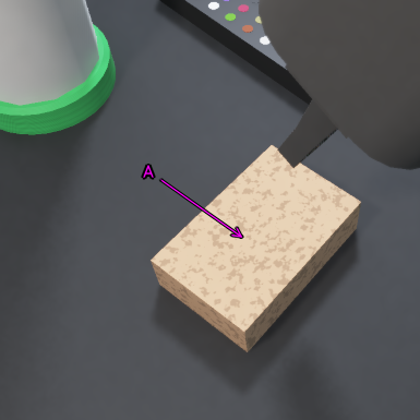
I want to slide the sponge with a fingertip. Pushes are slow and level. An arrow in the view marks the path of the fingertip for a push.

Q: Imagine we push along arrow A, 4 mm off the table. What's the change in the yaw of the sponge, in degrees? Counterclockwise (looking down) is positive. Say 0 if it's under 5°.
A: 0
